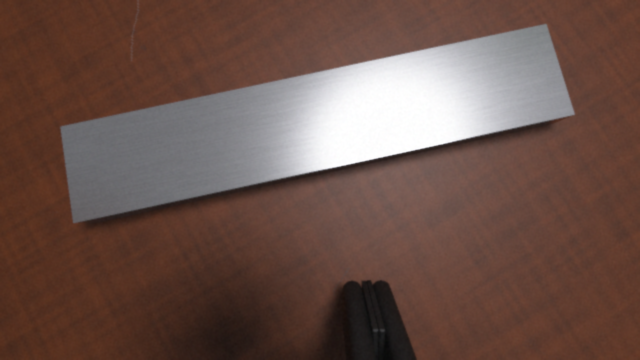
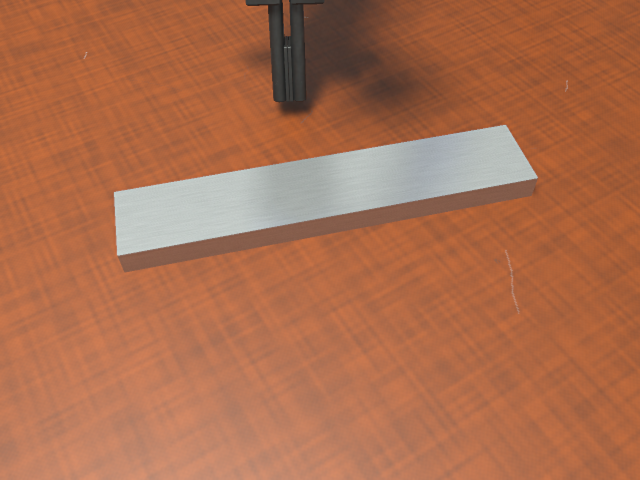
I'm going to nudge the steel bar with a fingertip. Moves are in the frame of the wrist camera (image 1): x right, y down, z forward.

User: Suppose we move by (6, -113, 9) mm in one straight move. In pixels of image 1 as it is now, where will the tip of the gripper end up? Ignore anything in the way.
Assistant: (377, 39)

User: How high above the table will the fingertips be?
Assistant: 14 mm

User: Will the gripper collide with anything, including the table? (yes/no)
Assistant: yes

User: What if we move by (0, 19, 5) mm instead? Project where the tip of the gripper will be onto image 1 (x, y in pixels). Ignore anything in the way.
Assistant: (364, 347)
